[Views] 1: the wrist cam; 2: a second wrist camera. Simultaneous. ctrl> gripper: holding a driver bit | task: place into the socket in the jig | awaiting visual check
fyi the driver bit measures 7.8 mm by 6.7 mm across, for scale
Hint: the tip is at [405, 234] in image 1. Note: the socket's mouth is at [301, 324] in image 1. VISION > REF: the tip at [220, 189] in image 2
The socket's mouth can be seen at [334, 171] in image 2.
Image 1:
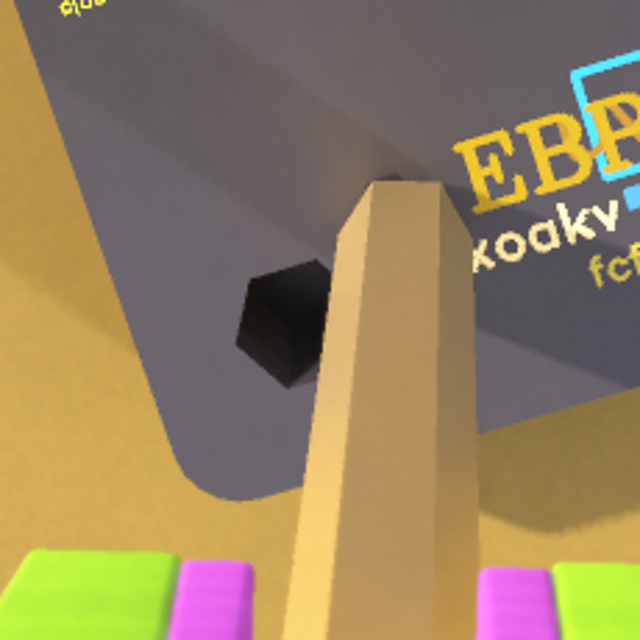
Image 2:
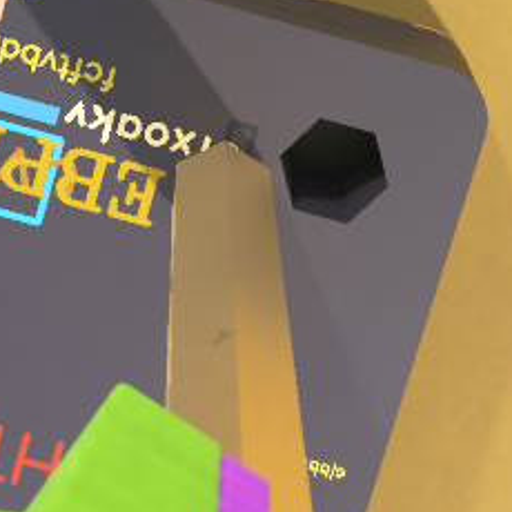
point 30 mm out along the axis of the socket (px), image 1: [277, 571]
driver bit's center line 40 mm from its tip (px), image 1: [385, 572]
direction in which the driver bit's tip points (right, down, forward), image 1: [0.04, -0.17, 0.98]
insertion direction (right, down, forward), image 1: [0.01, -0.16, 0.99]
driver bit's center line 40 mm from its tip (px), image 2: [231, 443]
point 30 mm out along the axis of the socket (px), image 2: [358, 335]
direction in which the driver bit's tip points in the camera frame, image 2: [-0.01, -0.17, 0.99]
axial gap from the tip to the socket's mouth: 0.2 mm
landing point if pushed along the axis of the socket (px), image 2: [220, 188]
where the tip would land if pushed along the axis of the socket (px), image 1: [405, 232]

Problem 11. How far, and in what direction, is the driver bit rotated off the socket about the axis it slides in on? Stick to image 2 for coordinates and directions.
19 degrees clockwise

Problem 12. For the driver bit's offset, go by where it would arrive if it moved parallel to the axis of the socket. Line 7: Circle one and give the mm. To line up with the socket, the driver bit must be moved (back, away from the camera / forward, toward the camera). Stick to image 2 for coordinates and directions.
Forward, toward the camera, 0.9 mm

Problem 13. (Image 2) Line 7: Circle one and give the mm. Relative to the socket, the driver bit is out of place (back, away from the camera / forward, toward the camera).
Back, away from the camera, 0.9 mm

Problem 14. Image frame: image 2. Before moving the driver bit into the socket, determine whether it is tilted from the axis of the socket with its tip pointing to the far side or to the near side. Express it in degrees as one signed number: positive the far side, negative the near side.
0

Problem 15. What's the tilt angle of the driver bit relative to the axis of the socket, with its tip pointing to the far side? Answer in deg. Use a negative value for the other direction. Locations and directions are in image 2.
0

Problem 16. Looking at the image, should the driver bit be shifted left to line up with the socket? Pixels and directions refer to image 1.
Yes

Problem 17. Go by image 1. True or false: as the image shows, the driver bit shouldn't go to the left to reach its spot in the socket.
False
